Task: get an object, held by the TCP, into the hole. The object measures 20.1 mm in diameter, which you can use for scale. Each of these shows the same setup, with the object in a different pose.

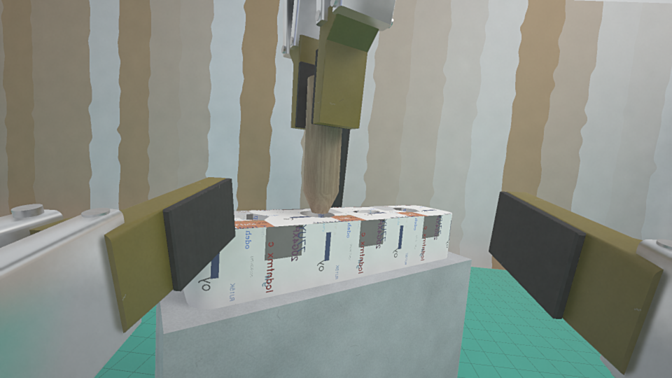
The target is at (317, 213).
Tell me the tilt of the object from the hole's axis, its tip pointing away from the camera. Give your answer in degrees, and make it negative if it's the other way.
-1
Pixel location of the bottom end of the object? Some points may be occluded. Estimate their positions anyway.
(319, 212)
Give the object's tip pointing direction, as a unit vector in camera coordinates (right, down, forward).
[-0.05, 1.00, 0.08]

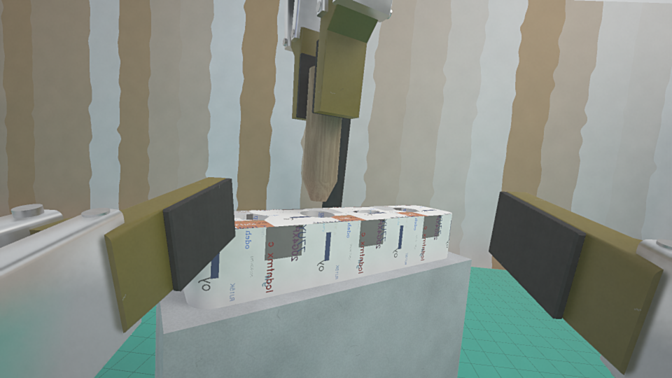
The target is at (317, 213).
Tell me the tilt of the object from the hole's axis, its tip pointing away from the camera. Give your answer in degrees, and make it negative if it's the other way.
0
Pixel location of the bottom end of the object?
(318, 200)
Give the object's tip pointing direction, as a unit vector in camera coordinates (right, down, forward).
[-0.08, 0.99, 0.09]

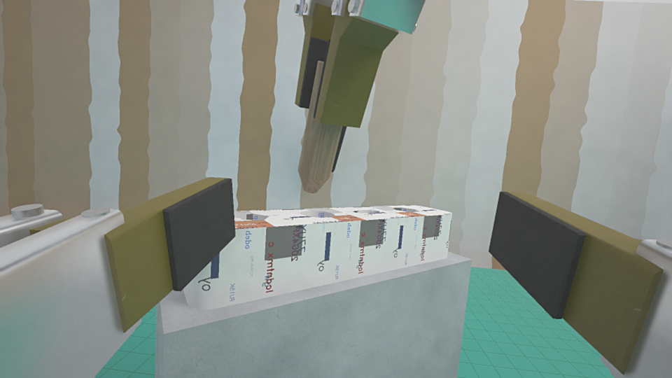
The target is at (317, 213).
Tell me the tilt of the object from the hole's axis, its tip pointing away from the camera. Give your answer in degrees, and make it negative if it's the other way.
20
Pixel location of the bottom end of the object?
(310, 189)
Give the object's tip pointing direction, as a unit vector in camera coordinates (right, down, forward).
[-0.23, 0.88, 0.42]
